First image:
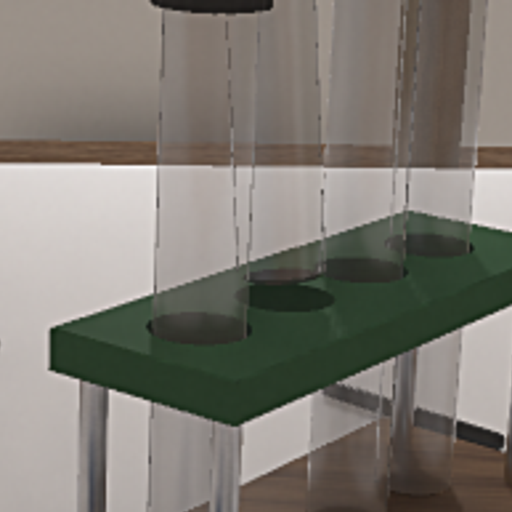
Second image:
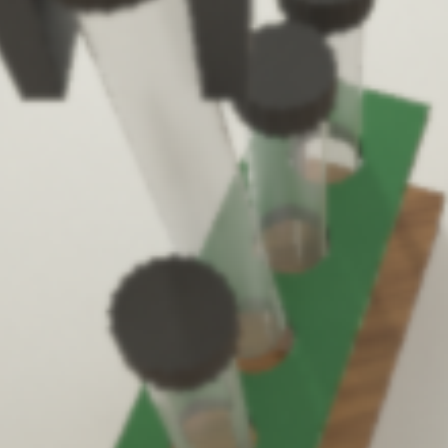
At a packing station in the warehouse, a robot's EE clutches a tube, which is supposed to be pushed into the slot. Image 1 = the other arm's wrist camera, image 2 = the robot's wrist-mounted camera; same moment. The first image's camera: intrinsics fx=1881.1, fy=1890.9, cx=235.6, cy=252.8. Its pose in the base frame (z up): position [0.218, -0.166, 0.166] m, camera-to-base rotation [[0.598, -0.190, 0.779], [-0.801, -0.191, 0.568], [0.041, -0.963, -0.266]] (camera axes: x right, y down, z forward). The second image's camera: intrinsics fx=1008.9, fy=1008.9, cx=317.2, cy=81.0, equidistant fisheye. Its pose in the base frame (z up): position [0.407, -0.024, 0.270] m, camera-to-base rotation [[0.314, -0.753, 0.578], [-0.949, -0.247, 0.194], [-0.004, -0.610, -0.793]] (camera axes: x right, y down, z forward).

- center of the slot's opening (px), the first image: (284, 297)
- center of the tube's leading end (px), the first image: (281, 276)
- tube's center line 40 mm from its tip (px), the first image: (272, 51)
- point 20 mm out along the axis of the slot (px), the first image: (290, 188)
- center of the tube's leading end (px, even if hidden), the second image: (248, 326)
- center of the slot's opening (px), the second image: (253, 333)
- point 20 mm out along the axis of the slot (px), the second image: (247, 294)
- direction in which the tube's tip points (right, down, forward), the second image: [0.11, 0.64, 0.76]
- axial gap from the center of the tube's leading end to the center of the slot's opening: 3.8 mm
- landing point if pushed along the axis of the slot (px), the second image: (249, 333)
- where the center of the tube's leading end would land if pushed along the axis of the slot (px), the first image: (280, 296)
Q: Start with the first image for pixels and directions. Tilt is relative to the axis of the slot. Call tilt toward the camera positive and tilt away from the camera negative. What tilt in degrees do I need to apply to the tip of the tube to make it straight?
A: -4°
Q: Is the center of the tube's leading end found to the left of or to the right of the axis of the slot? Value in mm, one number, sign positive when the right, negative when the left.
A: -0.8
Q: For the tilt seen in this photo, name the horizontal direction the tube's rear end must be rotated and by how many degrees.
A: Right, 5°
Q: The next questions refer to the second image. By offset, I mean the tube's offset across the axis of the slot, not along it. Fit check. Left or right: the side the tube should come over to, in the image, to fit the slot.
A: Right
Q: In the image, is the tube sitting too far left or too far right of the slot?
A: Left
